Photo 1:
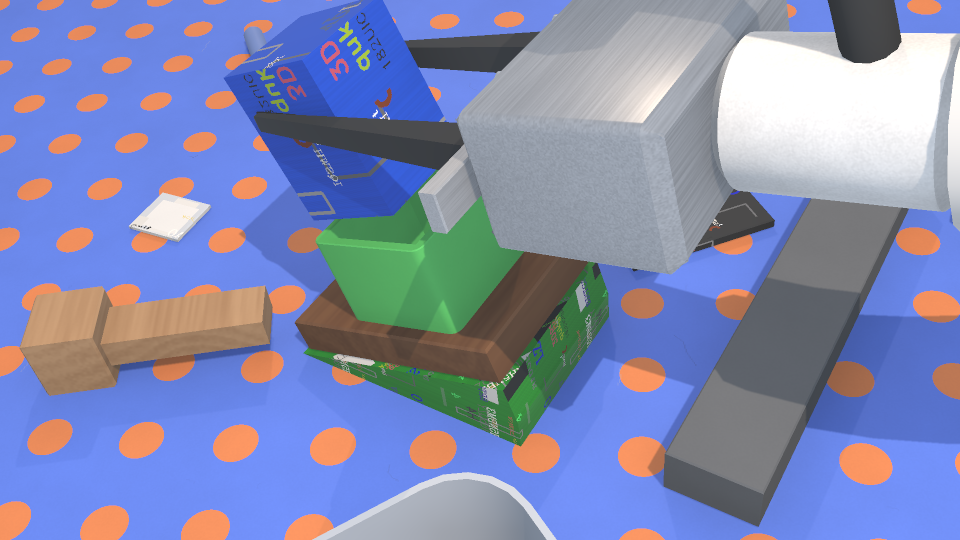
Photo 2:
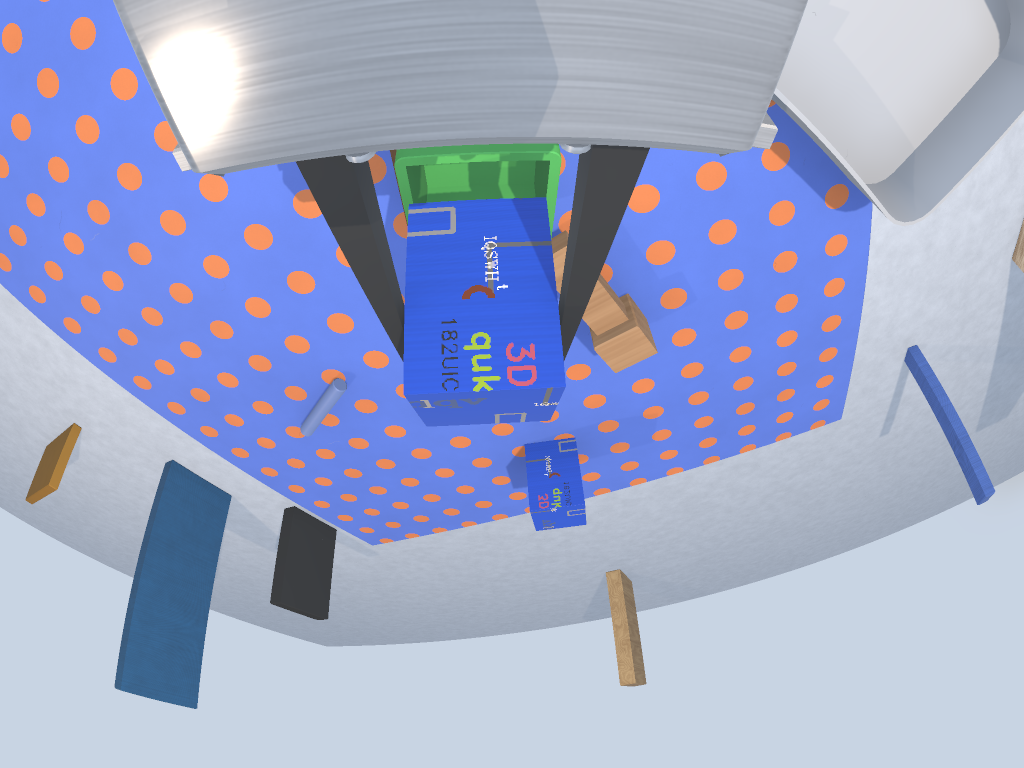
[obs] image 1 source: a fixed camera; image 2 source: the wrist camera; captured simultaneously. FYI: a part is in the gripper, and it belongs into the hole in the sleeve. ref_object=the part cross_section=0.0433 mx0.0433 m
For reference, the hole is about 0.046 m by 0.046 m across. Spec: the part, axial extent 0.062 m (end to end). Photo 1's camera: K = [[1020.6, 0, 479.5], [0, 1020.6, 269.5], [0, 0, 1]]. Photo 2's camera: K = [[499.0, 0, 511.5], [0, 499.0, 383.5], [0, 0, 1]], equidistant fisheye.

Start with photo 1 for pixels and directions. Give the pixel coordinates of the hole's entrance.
(403, 202)
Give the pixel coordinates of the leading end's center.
(386, 183)
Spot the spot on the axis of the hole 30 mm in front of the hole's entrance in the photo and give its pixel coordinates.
(371, 134)
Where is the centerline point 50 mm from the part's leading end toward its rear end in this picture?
(318, 66)
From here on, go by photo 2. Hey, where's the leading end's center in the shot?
(479, 236)
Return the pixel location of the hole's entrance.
(480, 209)
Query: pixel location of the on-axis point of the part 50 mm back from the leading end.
(485, 372)
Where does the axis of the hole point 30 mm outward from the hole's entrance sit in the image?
(481, 278)
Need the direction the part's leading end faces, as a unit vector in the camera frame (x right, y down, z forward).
[-0.06, -0.96, 0.28]
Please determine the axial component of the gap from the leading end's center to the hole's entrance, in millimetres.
9 mm
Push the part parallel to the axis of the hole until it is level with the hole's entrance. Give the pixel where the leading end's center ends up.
(479, 218)
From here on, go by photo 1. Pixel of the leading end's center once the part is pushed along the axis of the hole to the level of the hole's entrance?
(395, 201)
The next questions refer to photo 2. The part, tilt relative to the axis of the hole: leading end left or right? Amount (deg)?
Left, 0.7°
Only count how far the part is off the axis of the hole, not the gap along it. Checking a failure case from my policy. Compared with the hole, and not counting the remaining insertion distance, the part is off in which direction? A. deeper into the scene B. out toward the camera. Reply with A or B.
A
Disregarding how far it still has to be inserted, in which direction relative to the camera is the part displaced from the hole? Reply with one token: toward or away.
away
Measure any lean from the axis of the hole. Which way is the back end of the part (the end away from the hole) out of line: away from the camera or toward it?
Away from the camera
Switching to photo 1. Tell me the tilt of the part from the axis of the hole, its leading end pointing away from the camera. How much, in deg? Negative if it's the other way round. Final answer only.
-4.4
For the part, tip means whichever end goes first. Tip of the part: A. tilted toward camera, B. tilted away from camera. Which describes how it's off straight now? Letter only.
A
